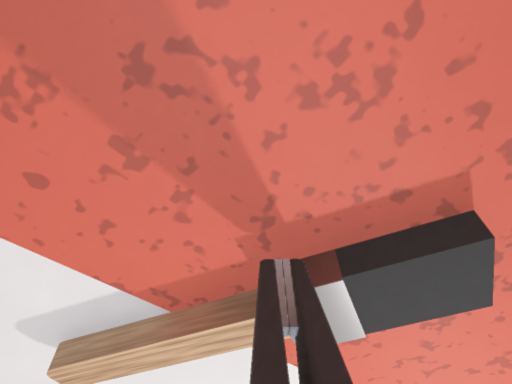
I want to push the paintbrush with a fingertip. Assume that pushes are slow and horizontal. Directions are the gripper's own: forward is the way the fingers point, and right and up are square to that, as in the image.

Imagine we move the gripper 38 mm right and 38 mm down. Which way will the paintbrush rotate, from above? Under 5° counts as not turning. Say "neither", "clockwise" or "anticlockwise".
clockwise

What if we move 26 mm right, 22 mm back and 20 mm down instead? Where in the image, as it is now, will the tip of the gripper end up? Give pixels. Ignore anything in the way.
(365, 357)

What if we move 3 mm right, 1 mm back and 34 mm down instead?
(281, 322)
